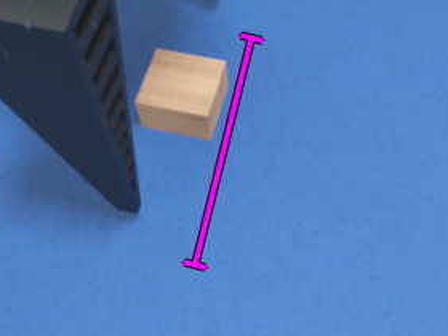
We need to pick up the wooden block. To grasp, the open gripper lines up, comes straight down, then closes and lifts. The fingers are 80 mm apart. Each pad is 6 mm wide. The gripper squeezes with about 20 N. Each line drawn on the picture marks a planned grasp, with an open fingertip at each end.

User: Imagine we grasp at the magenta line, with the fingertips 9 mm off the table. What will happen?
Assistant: The fingers miss it, and close on air.
